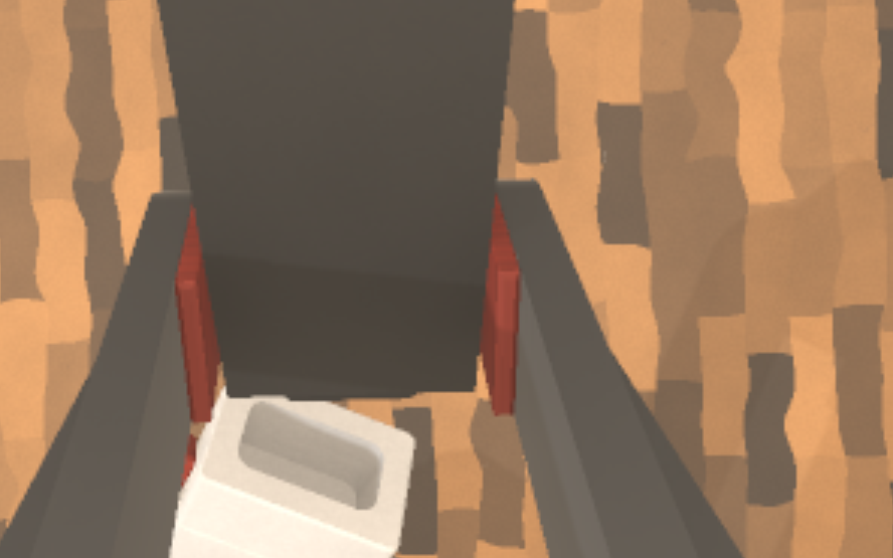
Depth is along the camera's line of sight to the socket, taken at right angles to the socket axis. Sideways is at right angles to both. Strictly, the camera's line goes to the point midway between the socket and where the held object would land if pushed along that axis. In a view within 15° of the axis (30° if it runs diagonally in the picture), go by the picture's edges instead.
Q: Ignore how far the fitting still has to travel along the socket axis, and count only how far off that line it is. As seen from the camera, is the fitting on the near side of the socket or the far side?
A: far

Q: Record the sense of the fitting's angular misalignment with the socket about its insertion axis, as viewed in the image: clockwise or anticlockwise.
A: anticlockwise

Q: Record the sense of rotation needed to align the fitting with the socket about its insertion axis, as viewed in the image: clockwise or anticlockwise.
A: clockwise

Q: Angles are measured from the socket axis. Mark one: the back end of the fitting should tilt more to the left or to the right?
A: right

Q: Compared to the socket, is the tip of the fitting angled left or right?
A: Right.

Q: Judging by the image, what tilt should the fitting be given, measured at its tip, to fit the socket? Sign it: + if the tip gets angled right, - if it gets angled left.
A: -18°

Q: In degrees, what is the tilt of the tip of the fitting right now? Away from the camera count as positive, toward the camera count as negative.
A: +10°

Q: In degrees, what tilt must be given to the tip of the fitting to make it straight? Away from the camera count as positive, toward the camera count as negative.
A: -10°
